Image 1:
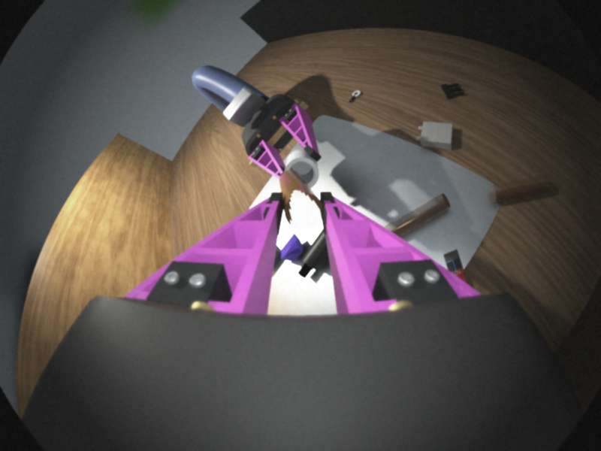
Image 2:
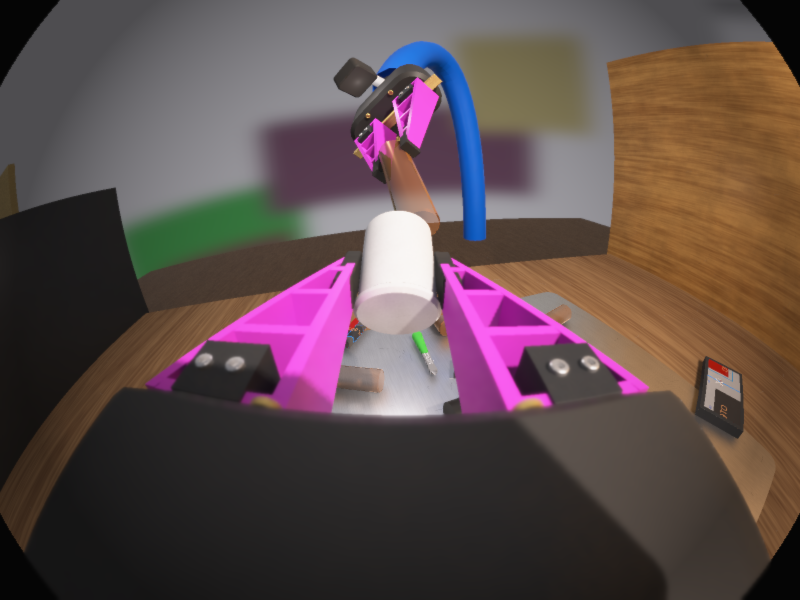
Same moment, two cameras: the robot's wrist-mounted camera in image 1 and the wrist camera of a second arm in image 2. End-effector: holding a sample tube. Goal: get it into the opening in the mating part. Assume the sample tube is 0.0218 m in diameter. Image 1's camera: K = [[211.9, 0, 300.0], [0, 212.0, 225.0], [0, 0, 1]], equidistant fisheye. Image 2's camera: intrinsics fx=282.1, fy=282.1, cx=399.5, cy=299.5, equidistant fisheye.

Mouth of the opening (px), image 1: (301, 174)
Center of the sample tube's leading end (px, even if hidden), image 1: (290, 180)
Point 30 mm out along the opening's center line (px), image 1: (301, 183)
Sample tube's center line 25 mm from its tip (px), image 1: (292, 186)
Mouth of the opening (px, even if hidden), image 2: (398, 236)
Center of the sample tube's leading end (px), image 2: (420, 226)
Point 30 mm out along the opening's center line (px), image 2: (398, 202)
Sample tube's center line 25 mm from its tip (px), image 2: (410, 199)
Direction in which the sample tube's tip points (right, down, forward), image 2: [0.17, 0.80, -0.57]
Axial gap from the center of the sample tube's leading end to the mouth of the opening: 3.2 mm
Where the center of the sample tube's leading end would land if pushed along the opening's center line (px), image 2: (420, 230)
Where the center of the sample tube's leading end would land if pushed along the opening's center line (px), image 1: (290, 179)

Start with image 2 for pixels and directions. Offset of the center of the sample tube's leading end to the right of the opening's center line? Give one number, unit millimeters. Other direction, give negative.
11.7

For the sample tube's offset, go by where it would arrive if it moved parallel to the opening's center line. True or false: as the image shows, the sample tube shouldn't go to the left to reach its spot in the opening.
False

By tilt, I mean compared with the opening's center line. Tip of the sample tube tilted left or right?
Right

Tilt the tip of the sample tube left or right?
Left

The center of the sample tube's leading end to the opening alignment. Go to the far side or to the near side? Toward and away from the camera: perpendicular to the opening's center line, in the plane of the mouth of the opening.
Far side

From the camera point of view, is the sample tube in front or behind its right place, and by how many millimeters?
In front, 3.8 mm

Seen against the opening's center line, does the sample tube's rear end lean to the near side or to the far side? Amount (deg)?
Far side, 1°

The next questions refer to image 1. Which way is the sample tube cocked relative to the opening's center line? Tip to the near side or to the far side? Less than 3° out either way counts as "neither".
Far side
